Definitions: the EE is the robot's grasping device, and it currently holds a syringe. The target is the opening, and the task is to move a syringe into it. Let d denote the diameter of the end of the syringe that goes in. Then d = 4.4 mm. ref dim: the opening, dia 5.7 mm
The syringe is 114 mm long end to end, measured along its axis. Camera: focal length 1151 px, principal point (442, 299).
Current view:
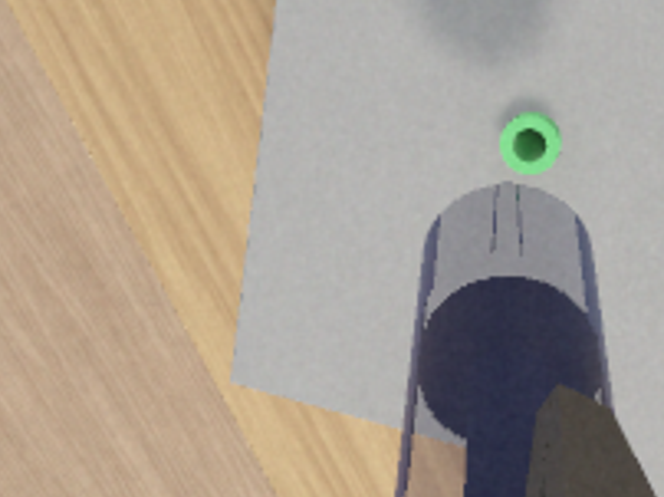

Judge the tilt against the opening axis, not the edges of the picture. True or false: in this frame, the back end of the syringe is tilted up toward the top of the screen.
False
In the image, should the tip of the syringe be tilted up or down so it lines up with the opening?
down
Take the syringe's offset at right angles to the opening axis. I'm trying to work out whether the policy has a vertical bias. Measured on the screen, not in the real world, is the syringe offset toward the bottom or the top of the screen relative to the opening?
Bottom
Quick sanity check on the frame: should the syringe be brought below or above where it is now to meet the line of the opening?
Above
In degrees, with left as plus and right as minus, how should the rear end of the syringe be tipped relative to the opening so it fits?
+9.8°
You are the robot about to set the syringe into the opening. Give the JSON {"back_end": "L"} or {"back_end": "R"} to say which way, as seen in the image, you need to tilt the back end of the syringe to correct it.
{"back_end": "L"}
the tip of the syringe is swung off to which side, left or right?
left
